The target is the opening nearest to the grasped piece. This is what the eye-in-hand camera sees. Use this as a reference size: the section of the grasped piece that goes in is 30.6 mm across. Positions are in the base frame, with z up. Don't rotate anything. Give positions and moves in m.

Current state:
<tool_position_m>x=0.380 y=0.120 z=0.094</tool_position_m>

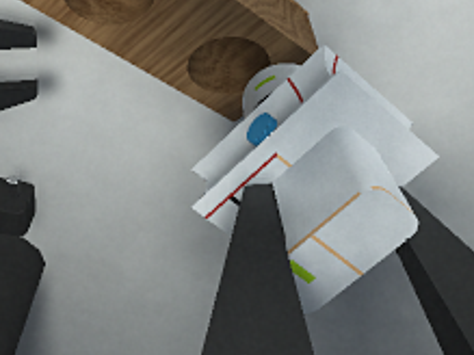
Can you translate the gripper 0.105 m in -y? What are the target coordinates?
x=0.380 y=0.015 z=0.094
